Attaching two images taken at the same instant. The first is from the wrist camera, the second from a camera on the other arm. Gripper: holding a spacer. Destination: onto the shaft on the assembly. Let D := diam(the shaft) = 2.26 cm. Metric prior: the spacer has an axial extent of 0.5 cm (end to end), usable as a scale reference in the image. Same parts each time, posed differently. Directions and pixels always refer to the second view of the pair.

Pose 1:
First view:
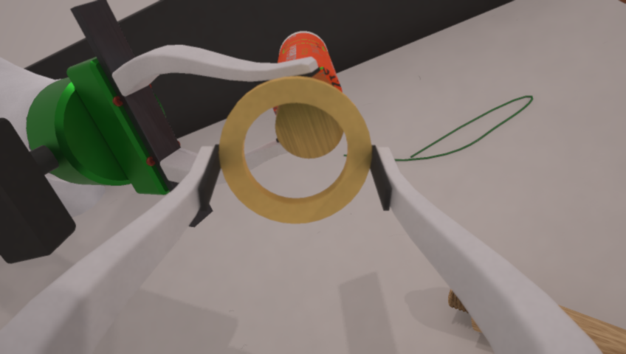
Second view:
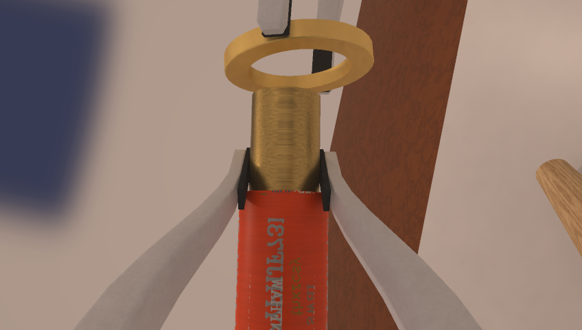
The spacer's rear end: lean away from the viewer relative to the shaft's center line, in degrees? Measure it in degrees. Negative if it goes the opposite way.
1
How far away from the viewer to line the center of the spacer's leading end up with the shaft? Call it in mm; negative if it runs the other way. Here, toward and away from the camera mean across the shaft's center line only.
6.0
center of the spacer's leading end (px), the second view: (299, 71)
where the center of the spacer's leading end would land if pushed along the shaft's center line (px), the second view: (298, 91)

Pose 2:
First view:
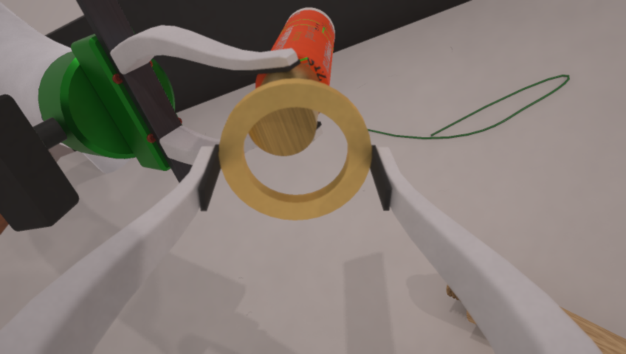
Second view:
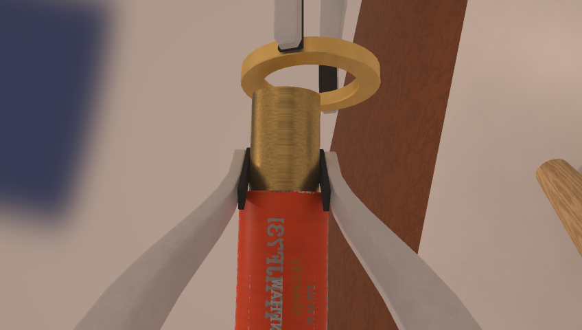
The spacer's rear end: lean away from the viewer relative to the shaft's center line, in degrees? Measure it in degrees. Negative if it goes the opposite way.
6
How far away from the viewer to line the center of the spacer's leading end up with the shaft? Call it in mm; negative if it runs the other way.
-3.0
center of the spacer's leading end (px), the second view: (309, 87)
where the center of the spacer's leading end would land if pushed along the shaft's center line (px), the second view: (309, 100)

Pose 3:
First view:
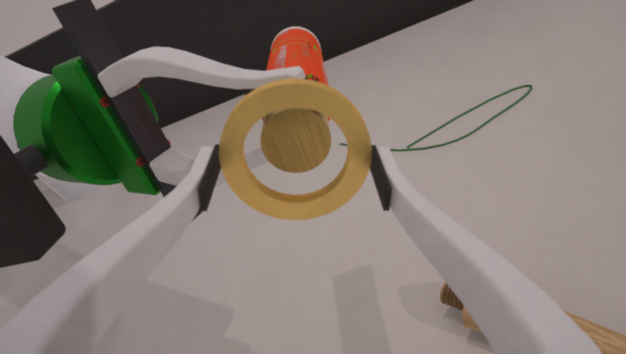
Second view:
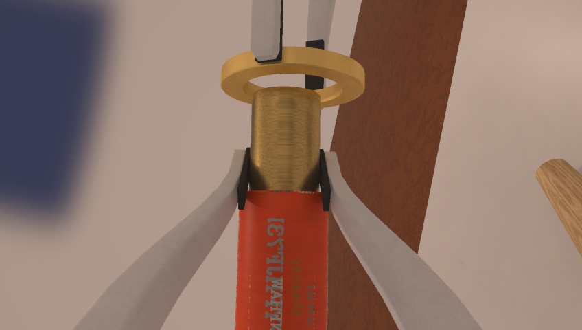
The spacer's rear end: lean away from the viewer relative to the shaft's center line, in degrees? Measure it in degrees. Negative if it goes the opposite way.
0
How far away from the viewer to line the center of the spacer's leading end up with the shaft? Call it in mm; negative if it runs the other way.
0.7
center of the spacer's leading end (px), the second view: (292, 91)
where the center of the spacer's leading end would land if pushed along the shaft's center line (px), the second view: (292, 96)
